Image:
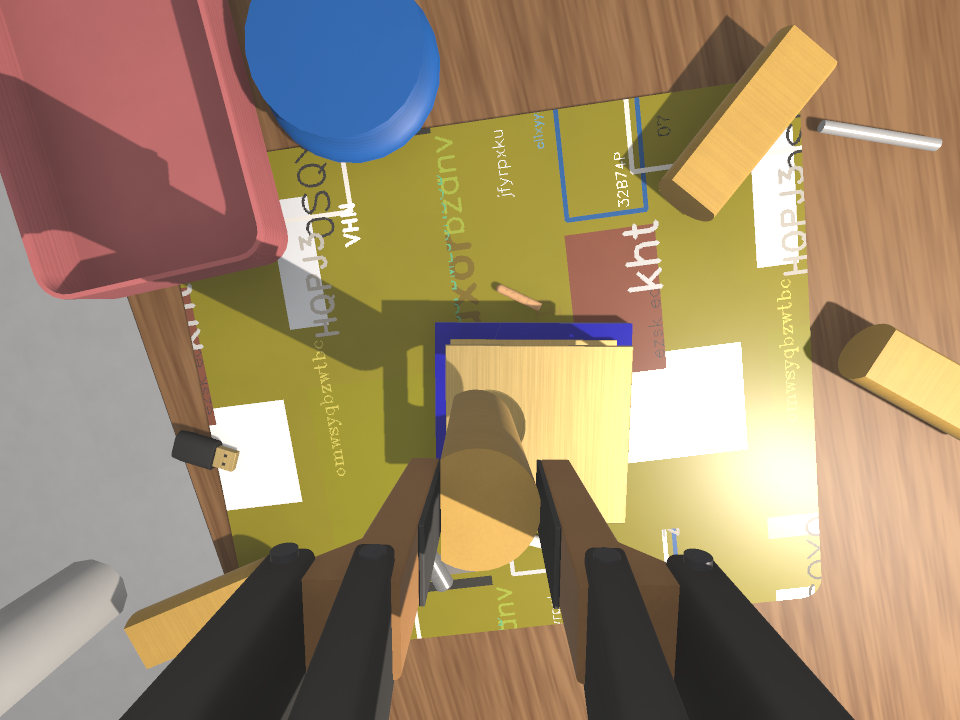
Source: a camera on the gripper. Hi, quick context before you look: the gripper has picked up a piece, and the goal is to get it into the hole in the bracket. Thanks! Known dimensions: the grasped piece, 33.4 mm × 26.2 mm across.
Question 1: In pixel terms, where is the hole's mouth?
(488, 426)

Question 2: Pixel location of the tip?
(475, 426)

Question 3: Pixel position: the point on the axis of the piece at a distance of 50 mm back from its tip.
(476, 462)

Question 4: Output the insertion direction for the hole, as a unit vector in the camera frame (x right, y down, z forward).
[0.02, -0.13, 0.99]

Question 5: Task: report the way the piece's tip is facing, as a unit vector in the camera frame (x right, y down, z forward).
[-0.01, -0.11, 0.99]

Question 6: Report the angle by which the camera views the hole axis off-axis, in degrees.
15°

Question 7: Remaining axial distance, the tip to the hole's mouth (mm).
26 mm

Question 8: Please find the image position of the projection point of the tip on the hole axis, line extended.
(487, 441)

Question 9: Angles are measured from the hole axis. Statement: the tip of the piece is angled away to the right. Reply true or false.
false

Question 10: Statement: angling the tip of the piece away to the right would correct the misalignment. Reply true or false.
true

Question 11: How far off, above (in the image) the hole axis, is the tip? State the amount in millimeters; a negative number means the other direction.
7

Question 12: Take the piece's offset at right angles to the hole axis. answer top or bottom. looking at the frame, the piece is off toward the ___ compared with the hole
top
